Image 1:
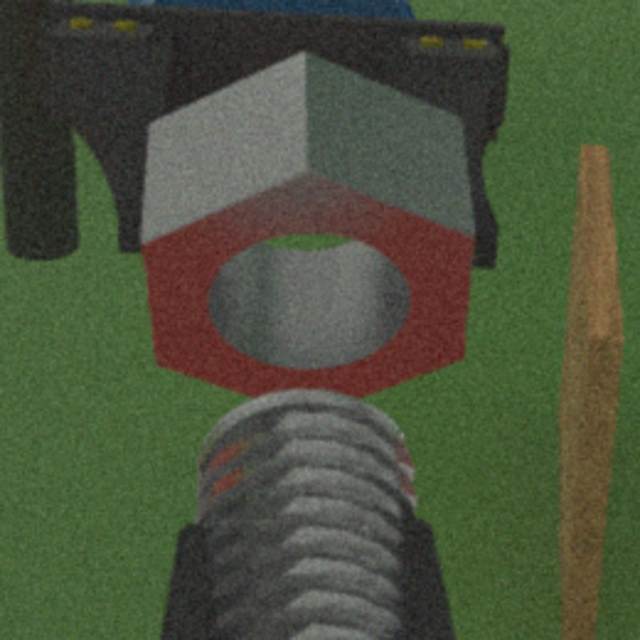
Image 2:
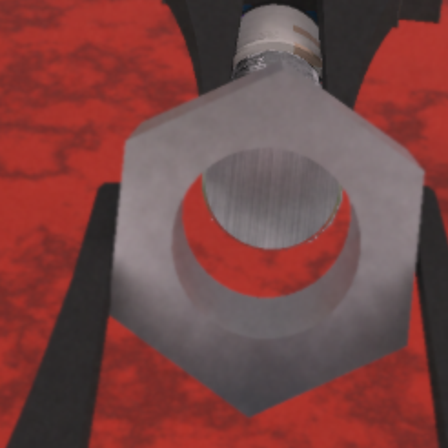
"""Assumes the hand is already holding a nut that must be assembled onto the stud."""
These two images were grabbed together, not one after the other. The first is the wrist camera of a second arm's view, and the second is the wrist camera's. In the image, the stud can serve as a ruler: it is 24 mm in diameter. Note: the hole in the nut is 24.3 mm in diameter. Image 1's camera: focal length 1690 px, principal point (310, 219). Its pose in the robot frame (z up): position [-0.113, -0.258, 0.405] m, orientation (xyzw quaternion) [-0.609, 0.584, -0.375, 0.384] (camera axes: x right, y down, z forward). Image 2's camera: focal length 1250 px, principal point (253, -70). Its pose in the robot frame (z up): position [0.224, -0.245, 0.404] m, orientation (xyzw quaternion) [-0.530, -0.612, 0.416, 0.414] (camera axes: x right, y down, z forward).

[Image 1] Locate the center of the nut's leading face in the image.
(309, 304)
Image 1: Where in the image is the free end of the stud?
(304, 459)
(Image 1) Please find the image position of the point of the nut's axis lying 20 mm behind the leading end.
(306, 187)
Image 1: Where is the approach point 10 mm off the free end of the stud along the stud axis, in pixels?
(303, 394)
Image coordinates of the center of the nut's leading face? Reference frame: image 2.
(266, 212)
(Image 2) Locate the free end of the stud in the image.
(272, 183)
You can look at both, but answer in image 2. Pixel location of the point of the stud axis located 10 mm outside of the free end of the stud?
(271, 200)
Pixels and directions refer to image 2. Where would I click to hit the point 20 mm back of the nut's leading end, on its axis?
(266, 242)
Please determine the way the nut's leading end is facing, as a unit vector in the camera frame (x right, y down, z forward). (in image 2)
[0.01, 0.04, 1.00]
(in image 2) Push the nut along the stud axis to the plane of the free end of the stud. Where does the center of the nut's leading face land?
(267, 171)
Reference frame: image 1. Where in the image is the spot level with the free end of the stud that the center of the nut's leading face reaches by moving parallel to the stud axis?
(312, 448)
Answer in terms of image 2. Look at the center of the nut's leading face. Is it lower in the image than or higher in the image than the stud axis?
higher
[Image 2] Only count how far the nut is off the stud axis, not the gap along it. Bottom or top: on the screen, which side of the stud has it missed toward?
top
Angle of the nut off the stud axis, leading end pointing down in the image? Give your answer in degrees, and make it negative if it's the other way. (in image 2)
6
